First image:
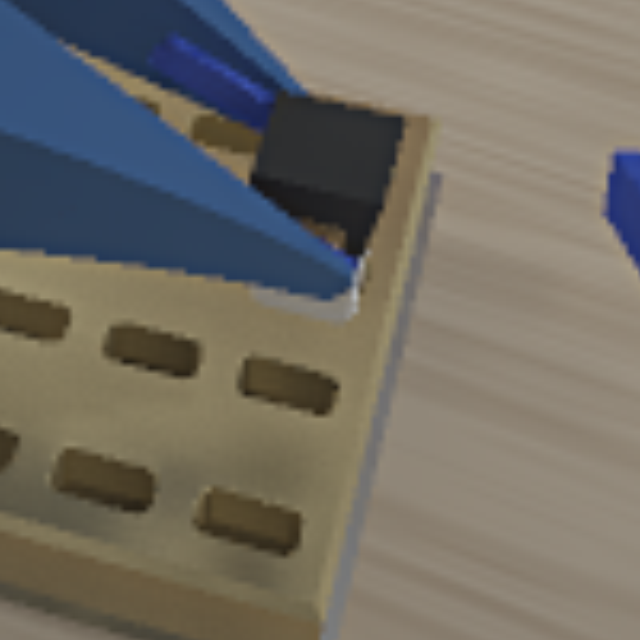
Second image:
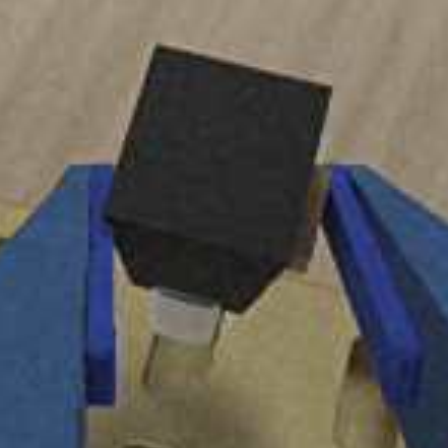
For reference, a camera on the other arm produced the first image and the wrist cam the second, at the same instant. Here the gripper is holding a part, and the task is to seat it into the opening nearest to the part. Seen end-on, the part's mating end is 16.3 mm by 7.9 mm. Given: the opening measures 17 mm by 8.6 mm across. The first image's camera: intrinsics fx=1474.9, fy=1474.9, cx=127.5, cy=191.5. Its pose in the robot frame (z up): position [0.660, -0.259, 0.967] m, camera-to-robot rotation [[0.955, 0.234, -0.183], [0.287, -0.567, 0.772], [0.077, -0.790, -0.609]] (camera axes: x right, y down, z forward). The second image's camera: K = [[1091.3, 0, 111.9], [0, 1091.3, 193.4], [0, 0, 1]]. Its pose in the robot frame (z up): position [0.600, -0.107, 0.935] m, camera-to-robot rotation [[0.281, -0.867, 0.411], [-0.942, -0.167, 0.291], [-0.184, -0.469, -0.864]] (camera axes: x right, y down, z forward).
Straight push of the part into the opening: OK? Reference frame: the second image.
Yes. It's lined up and straight, so guide it straight in.
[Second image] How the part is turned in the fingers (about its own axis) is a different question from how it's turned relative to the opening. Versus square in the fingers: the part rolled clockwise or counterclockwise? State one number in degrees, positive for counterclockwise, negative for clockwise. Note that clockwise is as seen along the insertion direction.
-16.3
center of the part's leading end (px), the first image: (304, 296)
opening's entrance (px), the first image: (287, 384)
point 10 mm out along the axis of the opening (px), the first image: (293, 349)
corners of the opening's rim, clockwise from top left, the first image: (245, 352), (341, 377), (330, 417), (232, 391)
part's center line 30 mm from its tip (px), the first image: (326, 167)
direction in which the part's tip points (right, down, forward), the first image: [-0.02, 0.67, 0.75]
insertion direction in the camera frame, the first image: [-0.02, 0.67, 0.74]
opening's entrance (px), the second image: (183, 342)
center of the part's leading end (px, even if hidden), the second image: (194, 280)
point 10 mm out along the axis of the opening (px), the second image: (188, 320)
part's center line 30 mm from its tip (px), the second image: (215, 170)
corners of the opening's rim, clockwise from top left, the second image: (170, 281), (227, 296), (198, 408), (138, 391)
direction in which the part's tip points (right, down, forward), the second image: [0.00, 0.42, 0.91]
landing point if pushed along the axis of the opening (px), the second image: (183, 341)
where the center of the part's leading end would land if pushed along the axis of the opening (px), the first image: (288, 384)
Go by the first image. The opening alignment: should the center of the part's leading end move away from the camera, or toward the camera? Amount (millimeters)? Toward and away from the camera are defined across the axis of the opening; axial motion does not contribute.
toward, 0.1 mm
